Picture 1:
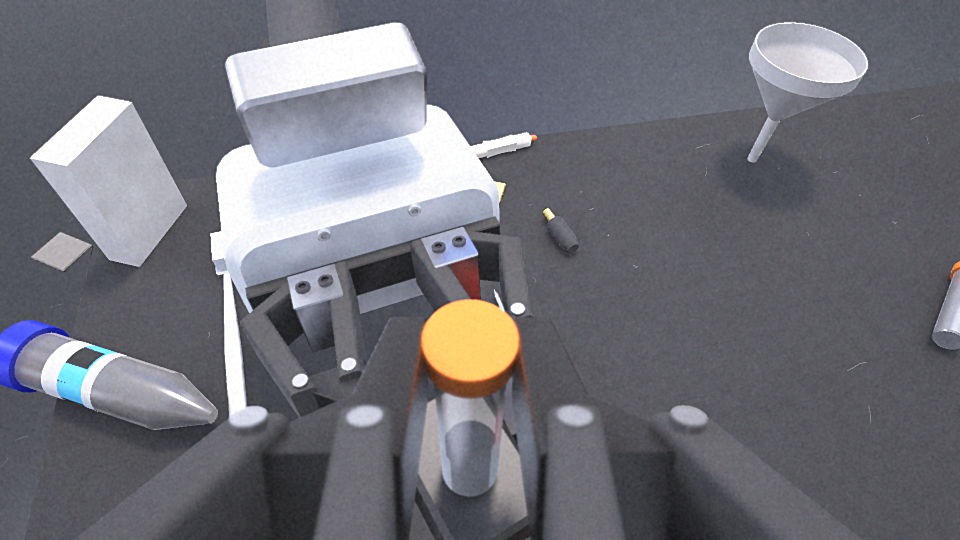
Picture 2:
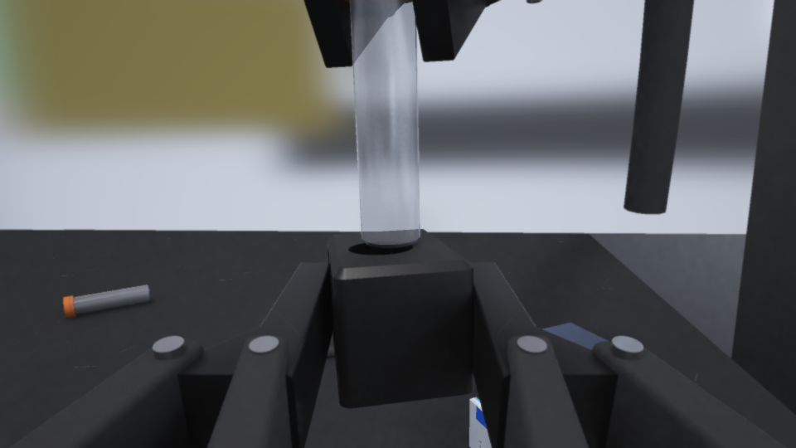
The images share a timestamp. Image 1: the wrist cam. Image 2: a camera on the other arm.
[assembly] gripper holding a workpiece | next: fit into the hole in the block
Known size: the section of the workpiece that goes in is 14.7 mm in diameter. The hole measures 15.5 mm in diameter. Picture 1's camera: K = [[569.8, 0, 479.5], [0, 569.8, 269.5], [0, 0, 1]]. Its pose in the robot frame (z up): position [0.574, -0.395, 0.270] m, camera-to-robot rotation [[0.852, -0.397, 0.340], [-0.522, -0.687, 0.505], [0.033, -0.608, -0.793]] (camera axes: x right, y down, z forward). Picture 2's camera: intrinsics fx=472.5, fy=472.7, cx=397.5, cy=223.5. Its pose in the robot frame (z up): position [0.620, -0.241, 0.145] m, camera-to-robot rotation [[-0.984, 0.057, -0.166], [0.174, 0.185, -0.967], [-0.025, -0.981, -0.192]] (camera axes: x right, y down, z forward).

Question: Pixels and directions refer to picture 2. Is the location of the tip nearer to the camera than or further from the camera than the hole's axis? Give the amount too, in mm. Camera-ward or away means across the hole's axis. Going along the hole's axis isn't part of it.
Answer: 5.5 mm further
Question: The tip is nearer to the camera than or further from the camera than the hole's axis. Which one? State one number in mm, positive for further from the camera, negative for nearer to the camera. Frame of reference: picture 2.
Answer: 5.5
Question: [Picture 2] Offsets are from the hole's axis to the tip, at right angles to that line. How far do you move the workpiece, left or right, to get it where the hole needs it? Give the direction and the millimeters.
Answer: 2.6 mm left
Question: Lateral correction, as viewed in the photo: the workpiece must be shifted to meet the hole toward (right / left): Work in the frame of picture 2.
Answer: Left
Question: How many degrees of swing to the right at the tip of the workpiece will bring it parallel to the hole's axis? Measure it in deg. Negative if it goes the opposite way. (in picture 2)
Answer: 0
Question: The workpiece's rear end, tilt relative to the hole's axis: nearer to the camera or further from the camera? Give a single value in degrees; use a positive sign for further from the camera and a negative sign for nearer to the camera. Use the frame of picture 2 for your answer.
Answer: -5
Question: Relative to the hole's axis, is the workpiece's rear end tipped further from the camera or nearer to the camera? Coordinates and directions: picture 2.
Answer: nearer
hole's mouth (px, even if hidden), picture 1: (470,447)
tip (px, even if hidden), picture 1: (470,469)
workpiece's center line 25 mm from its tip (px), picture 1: (470,427)
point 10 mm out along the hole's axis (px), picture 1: (472,434)
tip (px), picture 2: (391,240)
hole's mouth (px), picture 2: (380,247)
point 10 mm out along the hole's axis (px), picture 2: (379,206)
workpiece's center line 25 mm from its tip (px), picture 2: (387,138)
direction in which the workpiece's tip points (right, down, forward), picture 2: [0.03, 0.97, 0.25]
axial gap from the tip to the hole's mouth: 0.7 mm
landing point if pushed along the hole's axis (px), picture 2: (391,242)
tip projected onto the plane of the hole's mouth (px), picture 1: (469,470)
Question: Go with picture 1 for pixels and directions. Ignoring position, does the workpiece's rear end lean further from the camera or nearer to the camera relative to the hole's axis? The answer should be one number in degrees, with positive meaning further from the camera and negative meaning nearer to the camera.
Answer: 5
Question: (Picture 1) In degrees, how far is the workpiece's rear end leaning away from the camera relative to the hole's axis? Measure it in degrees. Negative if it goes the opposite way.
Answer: 5
